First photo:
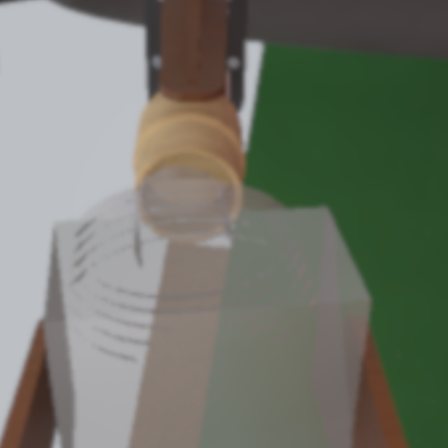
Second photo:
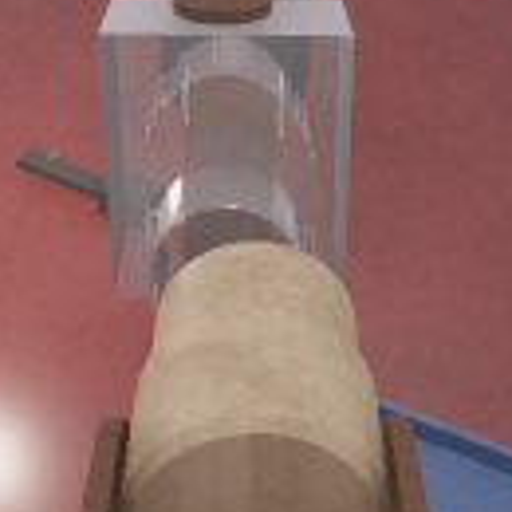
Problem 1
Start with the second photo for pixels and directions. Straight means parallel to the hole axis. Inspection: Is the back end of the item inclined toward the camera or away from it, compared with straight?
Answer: The back end is inclined 6° away from the camera.
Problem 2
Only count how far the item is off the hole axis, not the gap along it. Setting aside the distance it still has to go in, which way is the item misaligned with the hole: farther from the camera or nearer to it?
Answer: Nearer
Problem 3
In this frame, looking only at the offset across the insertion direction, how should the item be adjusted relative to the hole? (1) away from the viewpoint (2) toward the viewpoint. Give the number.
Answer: 1
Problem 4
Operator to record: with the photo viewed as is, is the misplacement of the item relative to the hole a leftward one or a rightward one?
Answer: Leftward
